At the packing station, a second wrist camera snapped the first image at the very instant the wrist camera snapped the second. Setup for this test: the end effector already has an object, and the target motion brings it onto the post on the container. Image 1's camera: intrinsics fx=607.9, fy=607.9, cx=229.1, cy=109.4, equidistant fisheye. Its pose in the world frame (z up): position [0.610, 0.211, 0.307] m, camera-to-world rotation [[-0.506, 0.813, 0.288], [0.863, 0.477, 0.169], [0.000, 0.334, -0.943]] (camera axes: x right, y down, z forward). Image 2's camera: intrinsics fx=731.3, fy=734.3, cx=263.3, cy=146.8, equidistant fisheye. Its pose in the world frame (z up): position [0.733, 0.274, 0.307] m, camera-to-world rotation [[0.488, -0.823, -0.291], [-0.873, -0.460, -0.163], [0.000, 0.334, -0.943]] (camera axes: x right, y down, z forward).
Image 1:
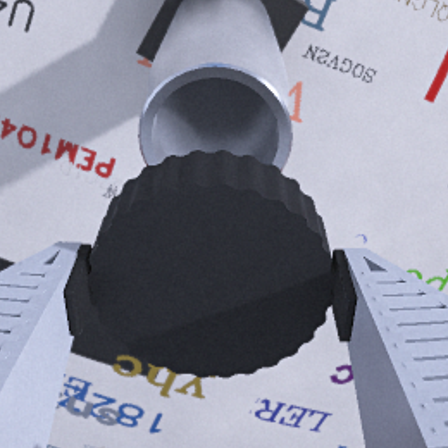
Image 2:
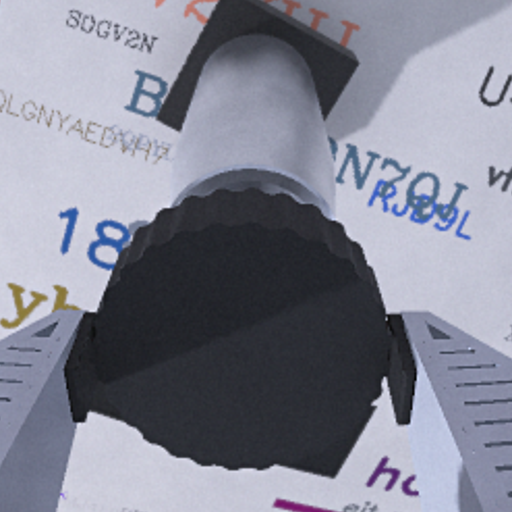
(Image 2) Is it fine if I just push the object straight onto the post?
No. Move the object 0.9 mm to the right and 8.6 mm further from the camera. Then slide it straight on.
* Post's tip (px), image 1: (215, 139)
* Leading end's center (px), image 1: (212, 252)
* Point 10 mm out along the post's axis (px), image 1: (214, 154)
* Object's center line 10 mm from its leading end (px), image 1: (211, 281)
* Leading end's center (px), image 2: (242, 315)
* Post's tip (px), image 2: (250, 249)
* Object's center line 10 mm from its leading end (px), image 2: (241, 347)
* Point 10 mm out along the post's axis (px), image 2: (249, 270)
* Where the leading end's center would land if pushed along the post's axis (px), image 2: (247, 215)
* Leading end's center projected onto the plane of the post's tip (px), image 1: (216, 168)
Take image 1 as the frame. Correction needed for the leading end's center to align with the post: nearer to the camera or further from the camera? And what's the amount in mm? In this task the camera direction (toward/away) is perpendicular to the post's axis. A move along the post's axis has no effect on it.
8.6 mm nearer
